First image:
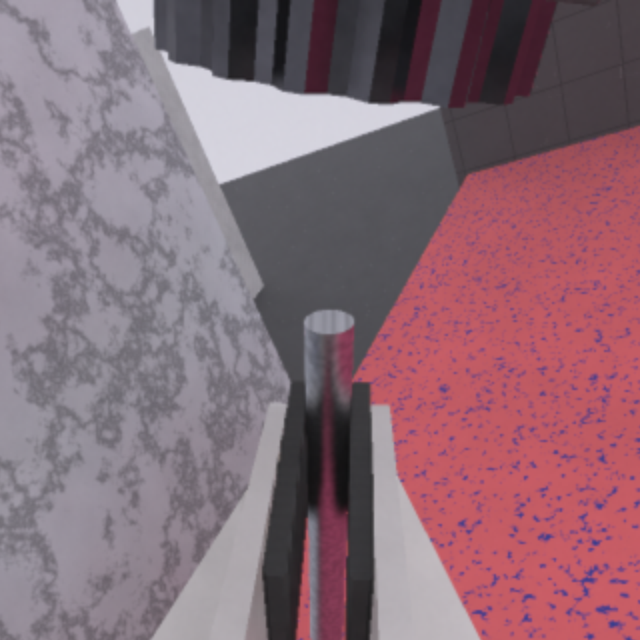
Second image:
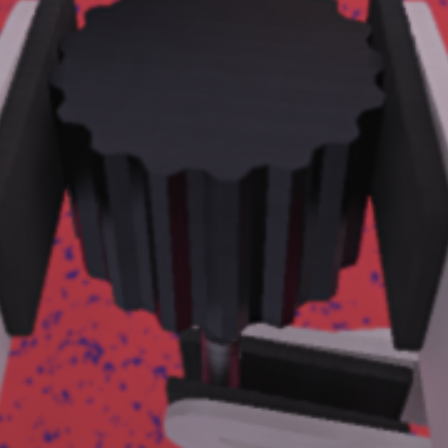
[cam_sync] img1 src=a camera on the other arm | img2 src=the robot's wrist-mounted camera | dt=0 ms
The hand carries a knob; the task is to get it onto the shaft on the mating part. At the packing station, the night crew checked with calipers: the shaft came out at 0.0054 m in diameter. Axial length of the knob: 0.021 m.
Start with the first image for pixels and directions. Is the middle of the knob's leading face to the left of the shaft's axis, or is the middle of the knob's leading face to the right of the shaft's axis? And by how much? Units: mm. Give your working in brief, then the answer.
Leading end at (342, 62), shaft at (329, 321)
Gap along the axis ≈ 23.8 mm
Pushed straight on, it lands at (338, 318)
Its miss has a component of 9.1 px to the right
Scale that way ≈ 9.3 px/mm
Offset = 9.1 / 9.3 = 1.0 mm
=> right, 1.0 mm
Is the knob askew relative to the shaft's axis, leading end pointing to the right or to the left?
left
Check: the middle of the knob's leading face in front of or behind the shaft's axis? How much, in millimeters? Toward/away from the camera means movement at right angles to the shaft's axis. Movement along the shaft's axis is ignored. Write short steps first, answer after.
The first image: leading end at (342, 62), shaft at (329, 321)
The second image: leading end at (217, 215), shaft at (221, 326)
Let g be the gap along the axis, d the offset away from the first image's camera, and s the offset to the right in the first image
s ≈ 1.0 mm
In the first image it looks 21.3 mm out along the axis: 0.88 g + 0.47 d = 21.3
In the second image it looks -0.5 mm across the axis (right is positive): -0.99 d + 0.17 s = -0.5
Solving: g = 23.8 mm, d = 0.7 mm
=> behind, 0.7 mm
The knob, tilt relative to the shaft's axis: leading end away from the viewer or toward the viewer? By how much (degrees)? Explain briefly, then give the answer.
If it were straight, the knob would be seen about 80° from end-on
It's seen about 82° from end-on
Its back end leans 82 - 80 = 2° away from the viewer, so its leading end points toward the viewer
=> toward, 2°
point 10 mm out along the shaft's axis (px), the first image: (329, 228)
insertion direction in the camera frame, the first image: [0.04, 0.75, 0.66]
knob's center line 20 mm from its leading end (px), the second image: (216, 71)
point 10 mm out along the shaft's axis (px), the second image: (221, 287)
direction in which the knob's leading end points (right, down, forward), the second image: [0.04, 0.77, 0.64]
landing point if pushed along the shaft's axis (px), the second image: (218, 318)
